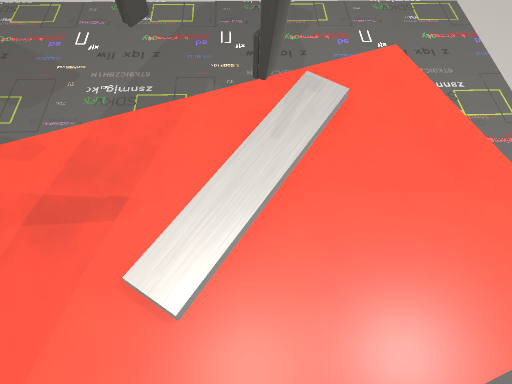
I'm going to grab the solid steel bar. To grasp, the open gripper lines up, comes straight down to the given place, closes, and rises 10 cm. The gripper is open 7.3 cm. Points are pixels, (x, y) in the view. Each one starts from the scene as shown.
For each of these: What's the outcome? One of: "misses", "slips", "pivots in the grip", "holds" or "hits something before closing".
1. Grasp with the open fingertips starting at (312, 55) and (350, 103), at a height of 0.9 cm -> slips
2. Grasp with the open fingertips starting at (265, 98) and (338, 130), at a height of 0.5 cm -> pivots in the grip
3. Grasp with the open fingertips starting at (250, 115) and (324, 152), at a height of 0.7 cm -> pivots in the grip
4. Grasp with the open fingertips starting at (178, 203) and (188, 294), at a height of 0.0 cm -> hits something before closing
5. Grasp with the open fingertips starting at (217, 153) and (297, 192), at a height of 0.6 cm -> holds
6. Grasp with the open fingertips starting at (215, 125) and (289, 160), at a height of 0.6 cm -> hits something before closing
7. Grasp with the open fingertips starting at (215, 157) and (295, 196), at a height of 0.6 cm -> holds
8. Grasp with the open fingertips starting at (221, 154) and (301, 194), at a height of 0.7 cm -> holds
